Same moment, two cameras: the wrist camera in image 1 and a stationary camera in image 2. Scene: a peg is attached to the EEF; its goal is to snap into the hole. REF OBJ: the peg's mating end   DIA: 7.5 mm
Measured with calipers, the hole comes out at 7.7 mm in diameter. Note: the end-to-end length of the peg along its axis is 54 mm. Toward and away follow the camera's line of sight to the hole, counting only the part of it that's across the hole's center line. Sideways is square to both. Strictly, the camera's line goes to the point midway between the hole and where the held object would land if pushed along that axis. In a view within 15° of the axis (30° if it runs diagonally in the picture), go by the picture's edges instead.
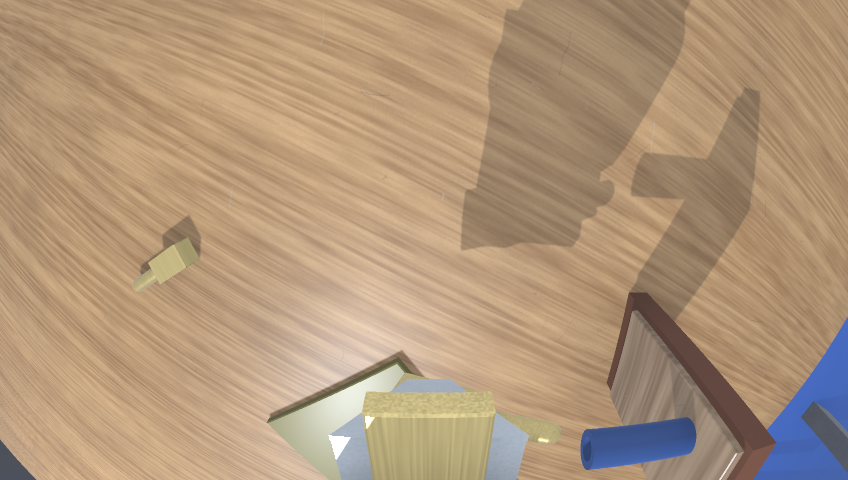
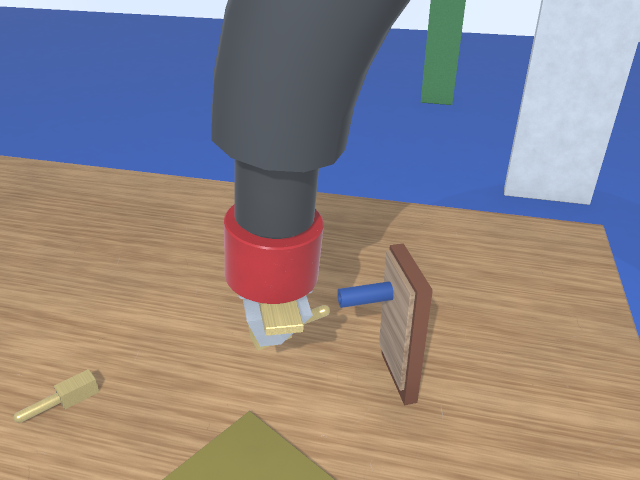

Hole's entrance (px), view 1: [587, 449]
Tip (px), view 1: [560, 435]
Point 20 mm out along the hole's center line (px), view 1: [520, 453]
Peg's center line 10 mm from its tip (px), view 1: [529, 429]
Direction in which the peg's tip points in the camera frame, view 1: [0.93, 0.12, -0.35]
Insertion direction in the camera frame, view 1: [1.00, 0.03, -0.08]
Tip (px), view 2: [329, 308]
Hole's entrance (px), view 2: [339, 298]
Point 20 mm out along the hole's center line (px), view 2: [309, 302]
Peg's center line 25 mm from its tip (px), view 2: [294, 322]
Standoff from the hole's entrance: 6.8 mm
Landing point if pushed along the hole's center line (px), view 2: [339, 307]
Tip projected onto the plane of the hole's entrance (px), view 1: [581, 433]
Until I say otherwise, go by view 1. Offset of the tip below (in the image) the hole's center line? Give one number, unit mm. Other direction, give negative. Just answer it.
-5.2
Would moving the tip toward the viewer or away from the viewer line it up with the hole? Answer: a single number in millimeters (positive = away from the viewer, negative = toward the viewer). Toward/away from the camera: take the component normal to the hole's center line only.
-5.1
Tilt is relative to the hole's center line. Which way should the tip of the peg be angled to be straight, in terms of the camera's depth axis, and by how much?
Away from the camera, 11.0°
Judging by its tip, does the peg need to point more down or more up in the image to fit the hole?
up
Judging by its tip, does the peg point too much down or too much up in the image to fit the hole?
down
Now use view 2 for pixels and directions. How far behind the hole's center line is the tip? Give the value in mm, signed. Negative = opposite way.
4.5
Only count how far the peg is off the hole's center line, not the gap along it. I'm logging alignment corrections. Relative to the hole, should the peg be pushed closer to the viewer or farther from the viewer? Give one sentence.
It should be pushed closer to the viewer.
